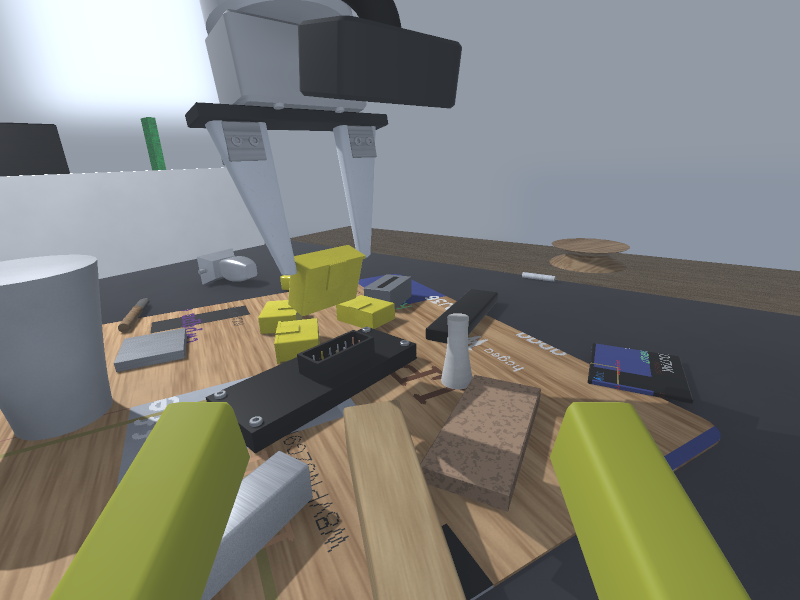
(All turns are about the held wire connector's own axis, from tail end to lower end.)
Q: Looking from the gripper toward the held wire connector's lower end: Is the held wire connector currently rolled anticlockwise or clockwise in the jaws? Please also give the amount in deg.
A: 4.4° anticlockwise
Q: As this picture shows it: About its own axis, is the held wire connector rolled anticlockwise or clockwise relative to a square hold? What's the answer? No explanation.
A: anticlockwise
